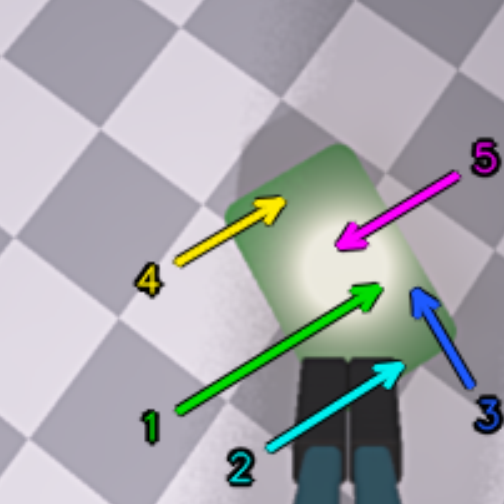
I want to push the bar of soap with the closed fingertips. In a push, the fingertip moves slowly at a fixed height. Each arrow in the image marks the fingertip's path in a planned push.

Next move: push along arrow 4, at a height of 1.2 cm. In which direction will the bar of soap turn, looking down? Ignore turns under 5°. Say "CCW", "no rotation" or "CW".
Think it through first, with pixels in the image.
The push goes from [178, 261] to [280, 202].
In the image, it goes mostly right.
The center of mass is at [339, 273].
The push's line passes above the center of mass.
Pushing right, above the center of mass, turns it clockwise.
Answer: CW
